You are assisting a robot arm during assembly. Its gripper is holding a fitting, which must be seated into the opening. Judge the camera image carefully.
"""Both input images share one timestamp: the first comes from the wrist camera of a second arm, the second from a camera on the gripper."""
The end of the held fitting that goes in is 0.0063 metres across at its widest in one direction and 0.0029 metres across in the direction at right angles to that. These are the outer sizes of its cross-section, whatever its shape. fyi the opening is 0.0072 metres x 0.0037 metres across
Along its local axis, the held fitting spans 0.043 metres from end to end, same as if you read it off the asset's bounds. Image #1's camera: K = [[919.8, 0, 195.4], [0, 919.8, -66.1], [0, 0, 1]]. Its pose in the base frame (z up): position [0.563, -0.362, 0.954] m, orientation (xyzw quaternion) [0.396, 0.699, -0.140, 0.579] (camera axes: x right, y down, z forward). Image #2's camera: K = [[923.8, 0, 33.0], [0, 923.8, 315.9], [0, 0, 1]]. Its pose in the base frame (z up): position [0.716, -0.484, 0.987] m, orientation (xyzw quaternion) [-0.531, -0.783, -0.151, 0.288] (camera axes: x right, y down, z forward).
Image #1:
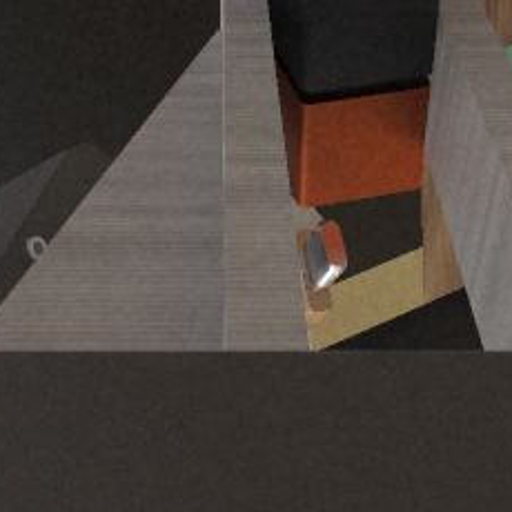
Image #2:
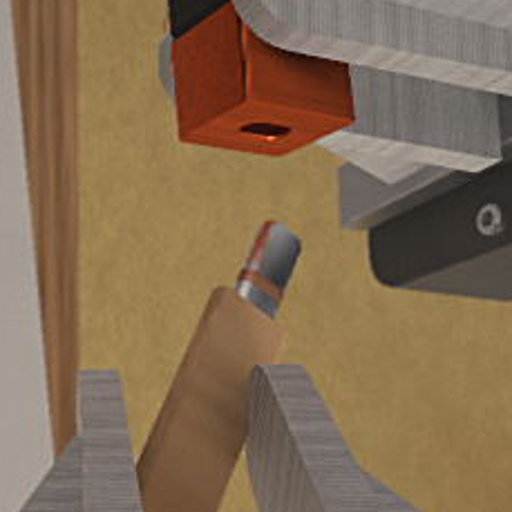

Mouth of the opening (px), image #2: [265, 131]
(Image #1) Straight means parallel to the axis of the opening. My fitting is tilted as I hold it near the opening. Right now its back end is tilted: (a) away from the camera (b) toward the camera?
a
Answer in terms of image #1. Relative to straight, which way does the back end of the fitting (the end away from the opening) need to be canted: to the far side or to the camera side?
Camera side
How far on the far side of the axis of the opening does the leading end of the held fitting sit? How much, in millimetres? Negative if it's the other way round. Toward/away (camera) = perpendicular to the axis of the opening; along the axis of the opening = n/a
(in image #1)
-1.1
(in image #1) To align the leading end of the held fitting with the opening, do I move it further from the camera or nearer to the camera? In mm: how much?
1.1 mm further
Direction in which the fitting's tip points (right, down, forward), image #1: [0.10, -0.56, -0.83]
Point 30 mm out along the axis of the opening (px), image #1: [324, 338]
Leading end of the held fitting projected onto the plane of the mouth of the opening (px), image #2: [272, 132]
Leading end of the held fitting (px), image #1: [333, 243]
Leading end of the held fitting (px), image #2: [282, 233]
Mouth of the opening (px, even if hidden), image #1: [333, 147]
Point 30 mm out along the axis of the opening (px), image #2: [288, 369]
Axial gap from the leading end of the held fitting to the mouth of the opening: 13.1 mm
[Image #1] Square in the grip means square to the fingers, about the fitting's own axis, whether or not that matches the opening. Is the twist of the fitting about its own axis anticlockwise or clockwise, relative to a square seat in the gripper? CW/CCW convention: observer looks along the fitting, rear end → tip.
Clockwise
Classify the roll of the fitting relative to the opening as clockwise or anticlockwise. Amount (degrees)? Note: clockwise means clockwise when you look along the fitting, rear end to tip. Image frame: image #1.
2° anticlockwise
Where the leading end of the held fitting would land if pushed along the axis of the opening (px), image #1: [338, 154]
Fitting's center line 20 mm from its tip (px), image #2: [226, 368]
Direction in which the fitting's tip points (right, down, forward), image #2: [0.43, -0.81, 0.40]
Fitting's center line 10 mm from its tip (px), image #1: [316, 265]
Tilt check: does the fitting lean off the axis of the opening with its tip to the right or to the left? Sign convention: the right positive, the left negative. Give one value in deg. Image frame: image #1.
12
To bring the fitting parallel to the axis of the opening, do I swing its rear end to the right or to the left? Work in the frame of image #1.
Right
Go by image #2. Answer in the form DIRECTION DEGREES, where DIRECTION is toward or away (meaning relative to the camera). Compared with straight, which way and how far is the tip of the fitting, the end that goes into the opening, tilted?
away 24
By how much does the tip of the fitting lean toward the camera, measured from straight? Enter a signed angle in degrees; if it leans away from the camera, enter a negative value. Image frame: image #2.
-24°
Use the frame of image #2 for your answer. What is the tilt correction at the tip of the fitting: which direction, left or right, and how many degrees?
Left, 22°
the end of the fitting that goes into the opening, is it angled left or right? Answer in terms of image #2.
right
